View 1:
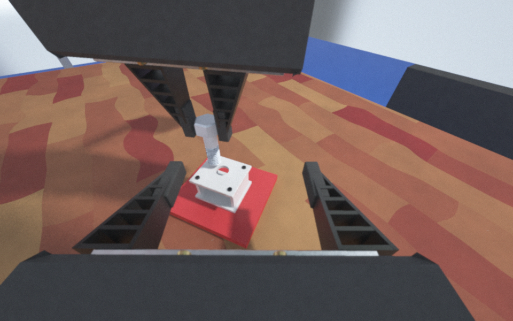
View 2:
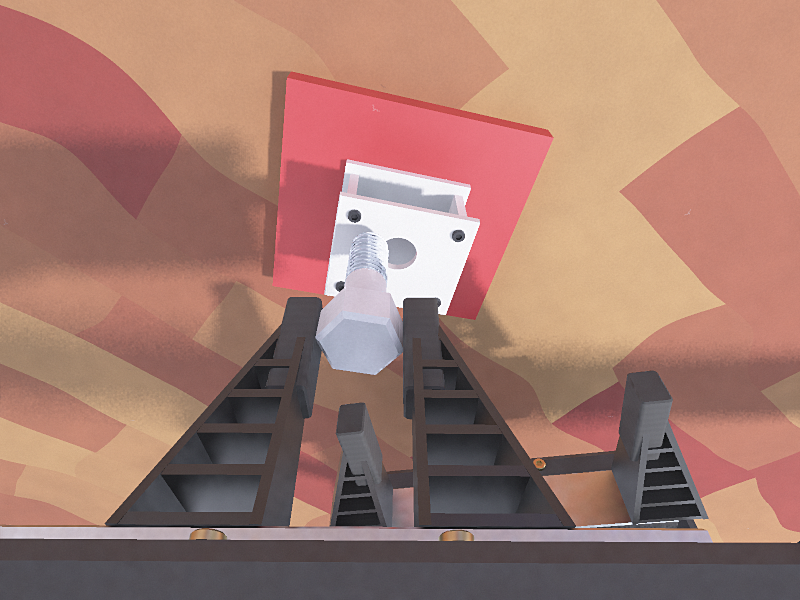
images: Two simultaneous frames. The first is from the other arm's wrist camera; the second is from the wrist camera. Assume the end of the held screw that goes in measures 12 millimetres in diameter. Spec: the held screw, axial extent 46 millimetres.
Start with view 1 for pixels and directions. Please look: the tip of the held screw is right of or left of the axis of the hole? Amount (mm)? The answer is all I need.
left, 5.4 mm
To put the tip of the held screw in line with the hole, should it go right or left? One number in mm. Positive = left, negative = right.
-5.4
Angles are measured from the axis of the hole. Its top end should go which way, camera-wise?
Toward the camera.
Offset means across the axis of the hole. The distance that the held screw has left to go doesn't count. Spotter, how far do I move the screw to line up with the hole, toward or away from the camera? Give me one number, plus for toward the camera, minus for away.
+8.8 mm
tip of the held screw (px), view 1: (214, 161)
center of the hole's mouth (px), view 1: (222, 170)
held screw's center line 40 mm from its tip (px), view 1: (207, 125)
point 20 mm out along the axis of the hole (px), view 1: (219, 154)
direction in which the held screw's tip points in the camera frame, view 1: [-0.01, 0.74, 0.67]
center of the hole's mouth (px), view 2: (397, 254)
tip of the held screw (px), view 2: (369, 247)
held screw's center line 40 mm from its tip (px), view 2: (361, 332)
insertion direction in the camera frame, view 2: [0.00, -0.63, 0.78]
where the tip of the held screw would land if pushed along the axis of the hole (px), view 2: (370, 240)
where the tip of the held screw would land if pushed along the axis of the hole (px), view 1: (215, 165)
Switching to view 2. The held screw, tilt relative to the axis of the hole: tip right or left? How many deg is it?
right, 0.4°
